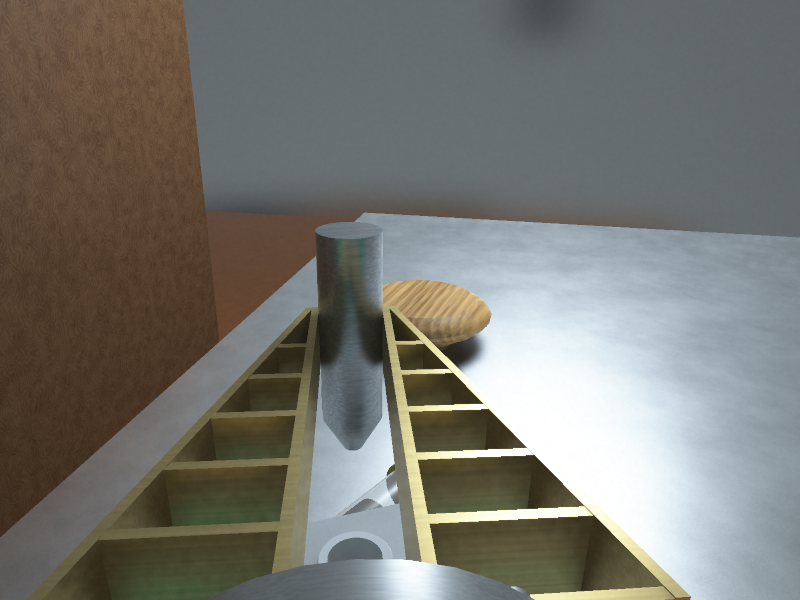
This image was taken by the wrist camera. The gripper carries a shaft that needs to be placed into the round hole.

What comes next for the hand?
It's lined up and straight, so slide it straight in.
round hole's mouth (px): (355, 557)
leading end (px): (353, 444)
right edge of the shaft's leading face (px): (362, 444)
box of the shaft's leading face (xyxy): [343, 439, 362, 450]
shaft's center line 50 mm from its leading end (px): (350, 291)
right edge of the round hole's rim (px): (382, 556)
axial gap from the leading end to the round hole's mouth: 44.7 mm
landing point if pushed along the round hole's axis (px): (355, 557)
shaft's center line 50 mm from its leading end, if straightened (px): (350, 291)
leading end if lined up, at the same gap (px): (353, 444)
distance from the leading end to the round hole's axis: 0.0 mm
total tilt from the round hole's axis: 0 degrees
